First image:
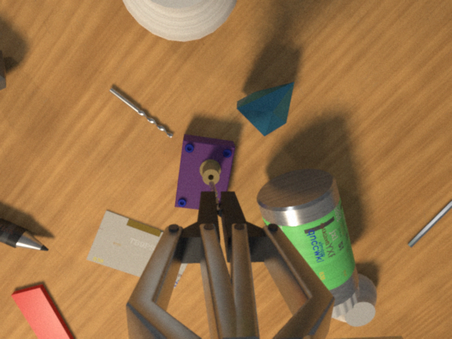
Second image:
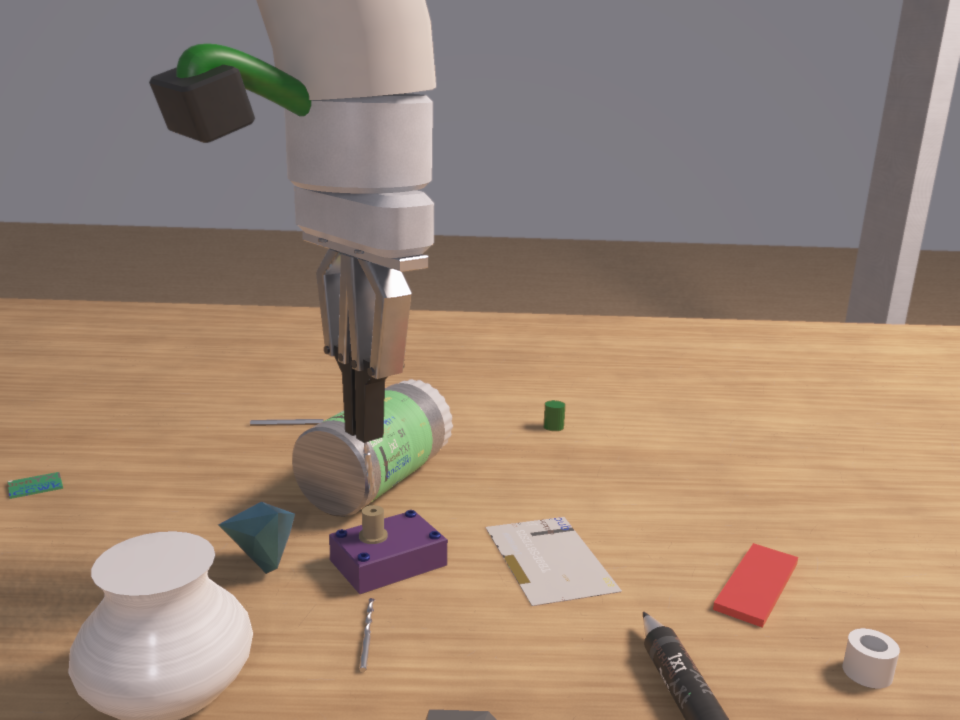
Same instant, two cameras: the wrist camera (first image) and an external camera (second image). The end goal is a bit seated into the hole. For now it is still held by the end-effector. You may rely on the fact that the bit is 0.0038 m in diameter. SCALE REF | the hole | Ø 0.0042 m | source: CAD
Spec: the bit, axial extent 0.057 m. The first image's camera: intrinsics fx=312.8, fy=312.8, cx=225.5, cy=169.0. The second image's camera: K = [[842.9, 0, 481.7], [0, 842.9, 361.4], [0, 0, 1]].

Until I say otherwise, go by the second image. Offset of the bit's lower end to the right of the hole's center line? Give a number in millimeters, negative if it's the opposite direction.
0.1
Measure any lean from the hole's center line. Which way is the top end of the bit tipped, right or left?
It's tipped left.
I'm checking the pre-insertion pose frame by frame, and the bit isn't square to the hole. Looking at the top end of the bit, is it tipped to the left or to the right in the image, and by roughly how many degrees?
To the left, about 7°
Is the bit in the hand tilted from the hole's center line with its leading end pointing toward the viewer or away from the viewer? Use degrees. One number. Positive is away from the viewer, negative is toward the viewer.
2
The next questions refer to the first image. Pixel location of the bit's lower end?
[211, 183]
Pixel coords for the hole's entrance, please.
[211, 177]
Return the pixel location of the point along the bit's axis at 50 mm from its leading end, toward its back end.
[219, 209]
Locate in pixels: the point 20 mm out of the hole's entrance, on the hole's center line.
[212, 188]
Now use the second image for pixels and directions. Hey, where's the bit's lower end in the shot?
[372, 493]
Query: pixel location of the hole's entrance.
[372, 510]
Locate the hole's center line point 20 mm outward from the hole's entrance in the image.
[372, 479]
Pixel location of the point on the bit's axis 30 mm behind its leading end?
[365, 446]
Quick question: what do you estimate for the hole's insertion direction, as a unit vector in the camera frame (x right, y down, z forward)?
[-0.03, 0.94, 0.33]
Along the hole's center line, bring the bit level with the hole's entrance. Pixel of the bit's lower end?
[373, 510]
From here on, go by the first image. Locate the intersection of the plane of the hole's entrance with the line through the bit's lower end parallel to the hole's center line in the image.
[210, 177]
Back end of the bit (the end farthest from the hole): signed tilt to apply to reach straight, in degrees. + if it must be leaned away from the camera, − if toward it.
6°
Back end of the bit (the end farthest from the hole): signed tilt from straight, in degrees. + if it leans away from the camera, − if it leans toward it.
-6°
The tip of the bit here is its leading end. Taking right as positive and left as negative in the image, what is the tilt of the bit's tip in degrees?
-3°
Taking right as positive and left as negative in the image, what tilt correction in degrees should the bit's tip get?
3°
